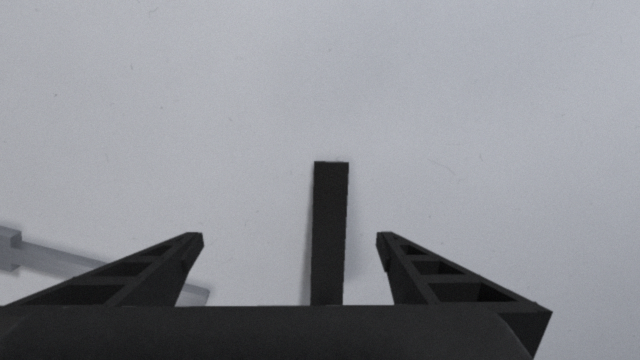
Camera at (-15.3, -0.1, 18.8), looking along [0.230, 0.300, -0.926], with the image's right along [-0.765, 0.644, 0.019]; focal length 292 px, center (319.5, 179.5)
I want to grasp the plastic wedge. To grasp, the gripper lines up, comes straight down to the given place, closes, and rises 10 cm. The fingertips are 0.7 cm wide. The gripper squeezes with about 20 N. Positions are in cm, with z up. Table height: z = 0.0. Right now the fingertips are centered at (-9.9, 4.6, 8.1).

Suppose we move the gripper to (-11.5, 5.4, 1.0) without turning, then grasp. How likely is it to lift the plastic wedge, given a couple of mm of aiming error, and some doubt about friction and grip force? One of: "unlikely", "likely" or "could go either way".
unlikely

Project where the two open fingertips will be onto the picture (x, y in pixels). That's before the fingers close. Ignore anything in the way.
(266, 171) and (380, 171)

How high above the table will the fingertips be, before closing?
1.0 cm

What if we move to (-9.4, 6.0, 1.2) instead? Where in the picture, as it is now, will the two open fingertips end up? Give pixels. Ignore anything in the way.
(250, 198) and (361, 198)

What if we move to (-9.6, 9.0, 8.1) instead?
(269, 302) and (423, 301)

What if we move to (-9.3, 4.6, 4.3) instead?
(220, 206) and (353, 206)

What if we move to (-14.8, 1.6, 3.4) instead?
(255, 94) and (400, 95)
